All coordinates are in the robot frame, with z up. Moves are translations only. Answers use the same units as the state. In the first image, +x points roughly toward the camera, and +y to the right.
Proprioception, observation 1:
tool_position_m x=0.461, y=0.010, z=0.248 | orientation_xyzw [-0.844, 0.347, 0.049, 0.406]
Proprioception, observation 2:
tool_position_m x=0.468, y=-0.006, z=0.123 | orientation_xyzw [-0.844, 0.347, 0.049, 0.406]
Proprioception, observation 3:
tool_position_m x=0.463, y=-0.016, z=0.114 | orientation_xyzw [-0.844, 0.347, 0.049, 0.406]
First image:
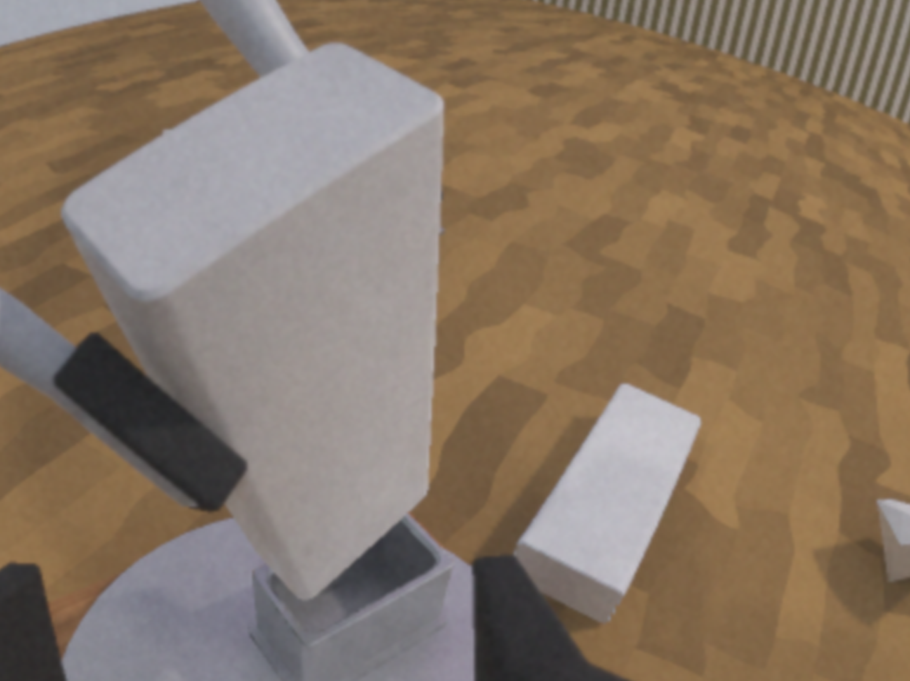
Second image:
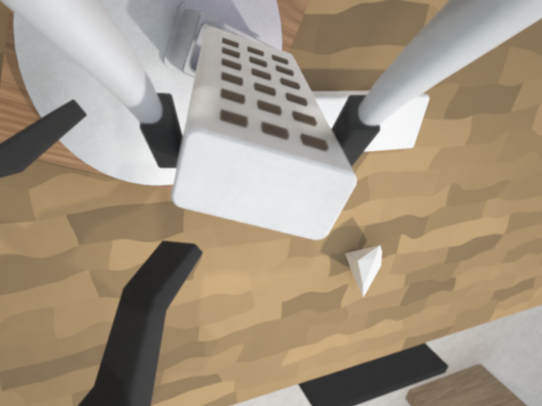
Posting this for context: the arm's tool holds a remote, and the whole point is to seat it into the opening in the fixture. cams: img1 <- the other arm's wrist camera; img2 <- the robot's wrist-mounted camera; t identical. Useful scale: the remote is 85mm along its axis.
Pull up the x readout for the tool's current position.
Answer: 0.463 m

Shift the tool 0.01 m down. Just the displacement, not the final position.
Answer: x=0.000, y=0.000, z=-0.010
